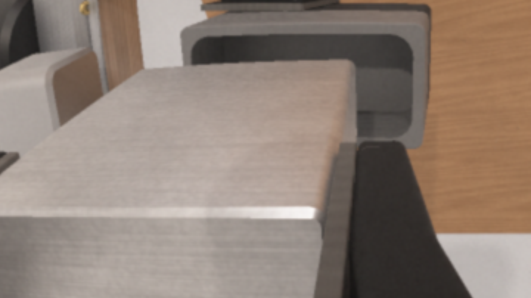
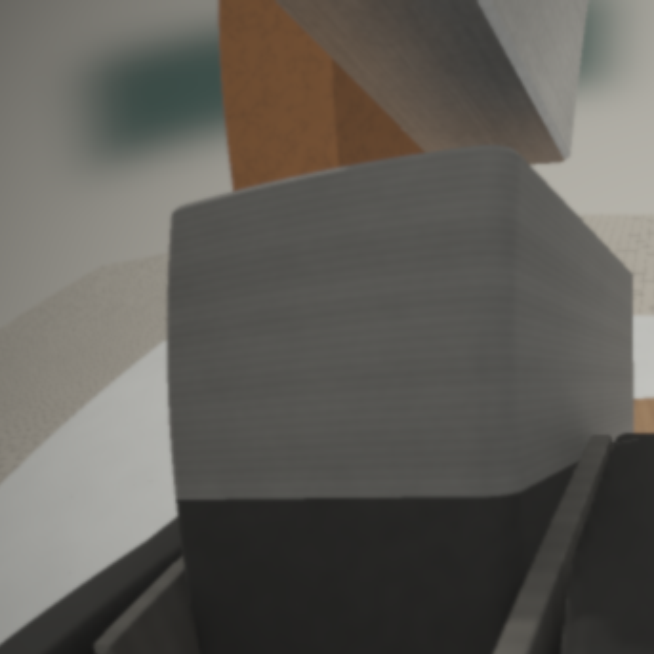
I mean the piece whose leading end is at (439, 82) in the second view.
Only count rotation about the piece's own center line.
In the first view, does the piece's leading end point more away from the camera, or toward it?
away
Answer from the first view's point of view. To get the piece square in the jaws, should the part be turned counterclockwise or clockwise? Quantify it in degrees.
0 deg
